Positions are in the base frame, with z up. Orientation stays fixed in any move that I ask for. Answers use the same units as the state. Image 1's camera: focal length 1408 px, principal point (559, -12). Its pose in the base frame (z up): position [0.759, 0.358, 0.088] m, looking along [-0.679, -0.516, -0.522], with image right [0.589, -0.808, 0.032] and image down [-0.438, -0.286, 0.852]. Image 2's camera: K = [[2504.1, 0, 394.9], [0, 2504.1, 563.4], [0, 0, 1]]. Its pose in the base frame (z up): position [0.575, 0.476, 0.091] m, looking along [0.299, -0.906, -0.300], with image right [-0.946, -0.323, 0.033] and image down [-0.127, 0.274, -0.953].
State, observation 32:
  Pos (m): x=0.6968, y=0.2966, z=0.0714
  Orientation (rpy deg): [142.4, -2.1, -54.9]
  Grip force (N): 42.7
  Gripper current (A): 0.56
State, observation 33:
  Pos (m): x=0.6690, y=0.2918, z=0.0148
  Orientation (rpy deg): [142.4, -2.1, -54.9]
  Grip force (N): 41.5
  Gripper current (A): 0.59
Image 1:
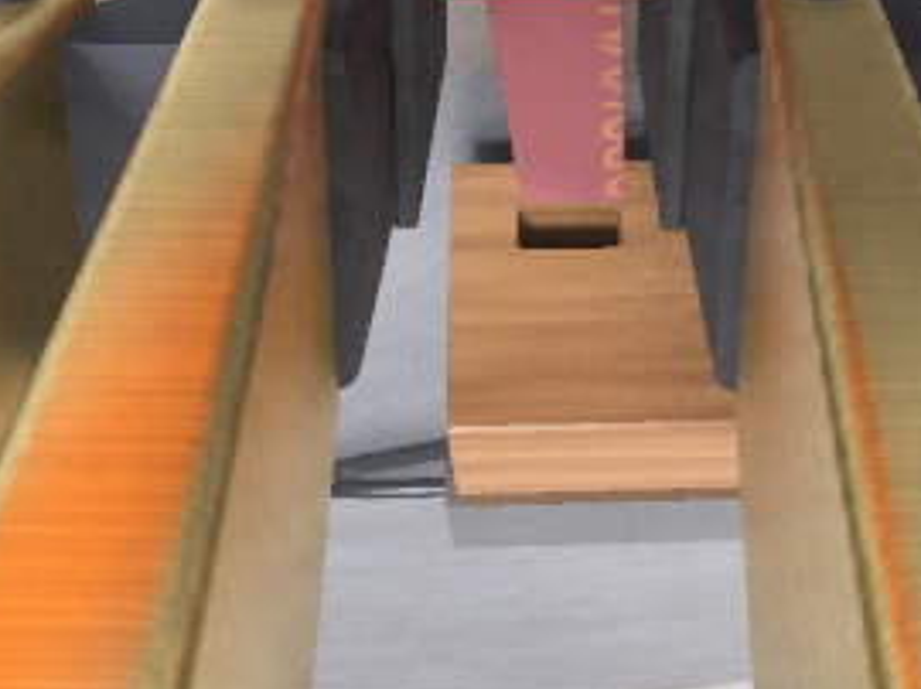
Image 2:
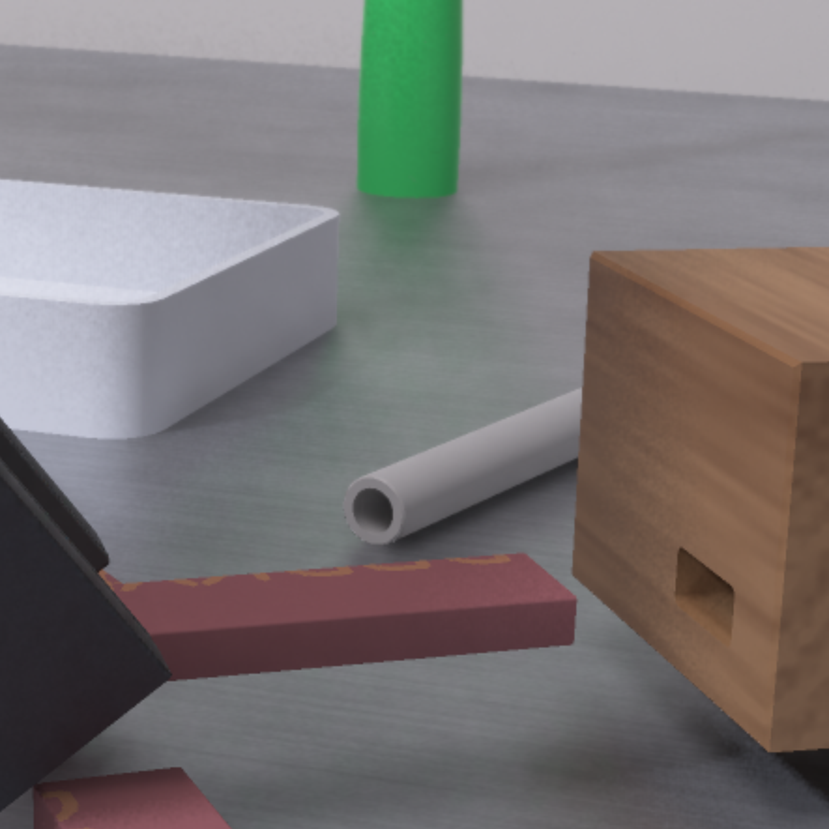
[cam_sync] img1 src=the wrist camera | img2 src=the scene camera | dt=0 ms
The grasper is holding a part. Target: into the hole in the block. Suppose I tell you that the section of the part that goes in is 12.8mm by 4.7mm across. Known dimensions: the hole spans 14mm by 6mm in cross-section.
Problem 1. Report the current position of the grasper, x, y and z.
x=0.6690, y=0.2918, z=0.0148
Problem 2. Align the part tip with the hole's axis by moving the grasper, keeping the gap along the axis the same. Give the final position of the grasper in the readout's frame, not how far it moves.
x=0.6690, y=0.2918, z=0.0141
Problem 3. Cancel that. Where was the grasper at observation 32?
x=0.6968, y=0.2966, z=0.0714
